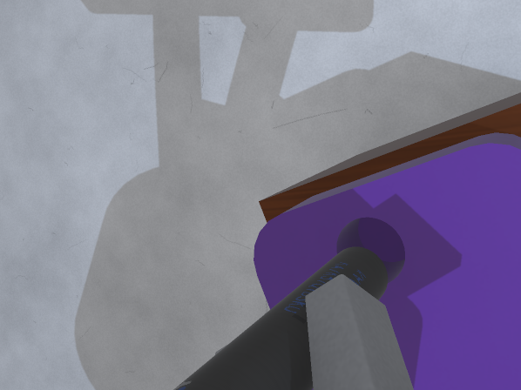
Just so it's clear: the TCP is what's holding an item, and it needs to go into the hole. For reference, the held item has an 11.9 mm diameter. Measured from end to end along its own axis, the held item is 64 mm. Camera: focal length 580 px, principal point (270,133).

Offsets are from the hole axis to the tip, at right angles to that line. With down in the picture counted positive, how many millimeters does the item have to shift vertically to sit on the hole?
-1.5 mm

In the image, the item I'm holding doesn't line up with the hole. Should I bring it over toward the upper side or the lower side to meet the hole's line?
upper

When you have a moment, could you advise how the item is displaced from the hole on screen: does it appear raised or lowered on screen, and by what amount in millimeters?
Lowered, 1.5 mm

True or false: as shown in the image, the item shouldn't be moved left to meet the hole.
False

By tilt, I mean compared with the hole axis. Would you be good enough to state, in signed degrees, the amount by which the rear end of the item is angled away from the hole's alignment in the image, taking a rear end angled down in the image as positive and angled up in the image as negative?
-1.7°

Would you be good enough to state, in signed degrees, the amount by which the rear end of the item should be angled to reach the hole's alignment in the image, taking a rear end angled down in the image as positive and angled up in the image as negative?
+1.7°
